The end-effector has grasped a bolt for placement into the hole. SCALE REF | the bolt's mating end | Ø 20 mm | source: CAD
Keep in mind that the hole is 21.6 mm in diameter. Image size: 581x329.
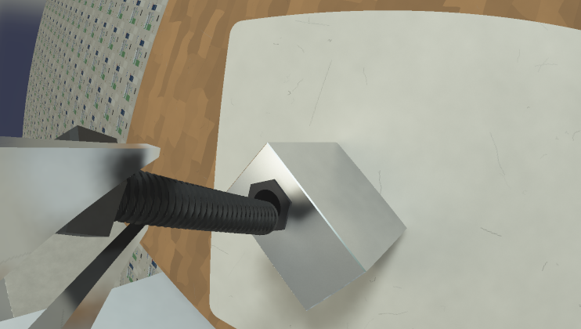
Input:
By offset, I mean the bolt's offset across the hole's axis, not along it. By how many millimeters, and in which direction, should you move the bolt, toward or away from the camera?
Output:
7 mm away from the camera
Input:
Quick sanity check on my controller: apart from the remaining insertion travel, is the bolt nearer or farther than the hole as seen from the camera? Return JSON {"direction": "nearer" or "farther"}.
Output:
{"direction": "nearer"}
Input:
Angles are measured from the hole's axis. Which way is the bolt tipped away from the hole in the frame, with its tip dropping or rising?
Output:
dropping
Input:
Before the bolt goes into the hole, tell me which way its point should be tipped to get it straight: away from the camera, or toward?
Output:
Toward
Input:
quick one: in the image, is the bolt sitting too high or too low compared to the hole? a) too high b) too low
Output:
b
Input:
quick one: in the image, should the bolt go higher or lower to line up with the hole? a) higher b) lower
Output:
a
